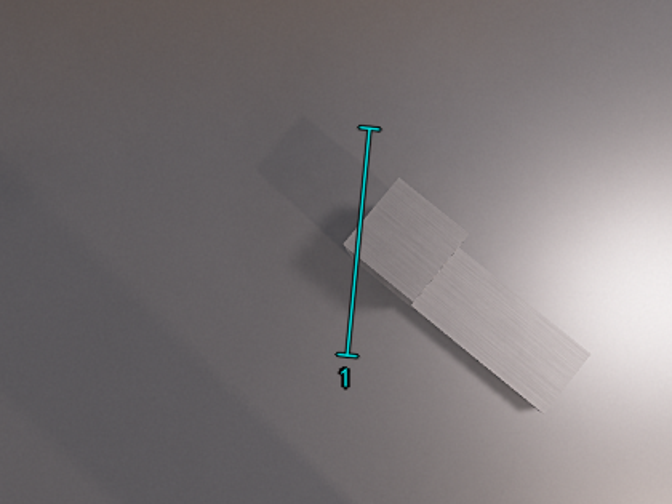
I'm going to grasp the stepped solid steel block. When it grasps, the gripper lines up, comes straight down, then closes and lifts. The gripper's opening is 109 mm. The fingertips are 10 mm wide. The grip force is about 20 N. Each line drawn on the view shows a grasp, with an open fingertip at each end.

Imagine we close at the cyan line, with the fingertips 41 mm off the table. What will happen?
It slips out as the fingers close.
